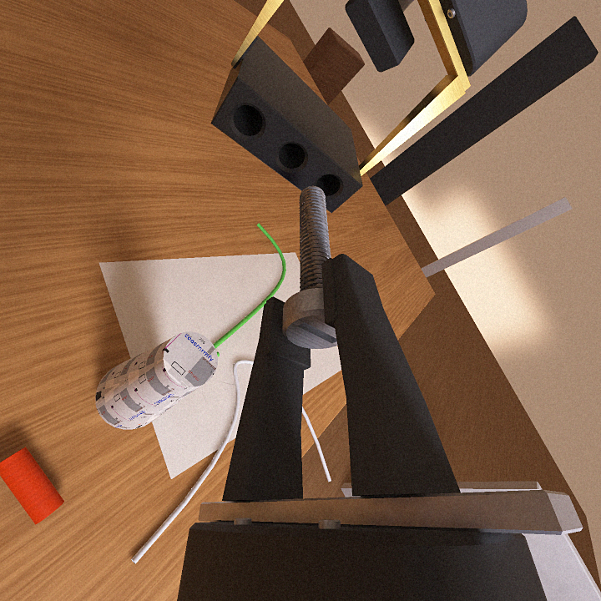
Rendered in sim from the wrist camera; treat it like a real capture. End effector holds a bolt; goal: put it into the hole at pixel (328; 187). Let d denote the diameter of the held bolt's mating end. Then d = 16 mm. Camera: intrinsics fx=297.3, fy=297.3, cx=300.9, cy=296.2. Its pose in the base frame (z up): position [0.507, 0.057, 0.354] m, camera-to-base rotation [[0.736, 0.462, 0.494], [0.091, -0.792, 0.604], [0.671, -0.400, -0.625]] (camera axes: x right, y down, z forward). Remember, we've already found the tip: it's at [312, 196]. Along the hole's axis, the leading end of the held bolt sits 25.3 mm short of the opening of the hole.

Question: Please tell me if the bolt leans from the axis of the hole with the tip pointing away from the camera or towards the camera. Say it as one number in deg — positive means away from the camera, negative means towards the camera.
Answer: 2
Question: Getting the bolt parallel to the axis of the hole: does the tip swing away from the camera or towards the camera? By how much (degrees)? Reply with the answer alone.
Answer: 2° towards
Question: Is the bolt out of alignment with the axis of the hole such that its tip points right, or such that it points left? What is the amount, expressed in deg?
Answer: 0°
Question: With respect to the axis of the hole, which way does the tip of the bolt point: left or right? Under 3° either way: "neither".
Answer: neither
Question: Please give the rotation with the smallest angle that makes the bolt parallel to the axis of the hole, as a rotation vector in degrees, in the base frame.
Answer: [2, 0, 1]
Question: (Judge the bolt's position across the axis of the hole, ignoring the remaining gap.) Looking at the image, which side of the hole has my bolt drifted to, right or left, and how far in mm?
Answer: Left, 10.8 mm
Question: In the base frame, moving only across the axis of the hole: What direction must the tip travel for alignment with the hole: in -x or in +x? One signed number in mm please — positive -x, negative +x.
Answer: -15.9
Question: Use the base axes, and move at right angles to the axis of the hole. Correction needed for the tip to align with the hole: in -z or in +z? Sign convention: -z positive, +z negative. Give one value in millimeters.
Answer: -0.2
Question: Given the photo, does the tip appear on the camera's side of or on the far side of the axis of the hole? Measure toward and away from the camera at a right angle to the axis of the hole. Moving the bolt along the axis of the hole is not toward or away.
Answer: Camera's side
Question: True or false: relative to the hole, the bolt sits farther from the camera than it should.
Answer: False
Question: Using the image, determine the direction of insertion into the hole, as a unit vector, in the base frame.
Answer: [-0.09, 1.00, -0.04]
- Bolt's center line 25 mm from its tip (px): [313, 222]
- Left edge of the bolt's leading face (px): [300, 198]
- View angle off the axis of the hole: 34°
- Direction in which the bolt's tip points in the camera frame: [-0.01, -0.79, 0.61]
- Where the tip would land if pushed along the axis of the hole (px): [311, 173]
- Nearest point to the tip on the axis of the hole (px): [330, 210]
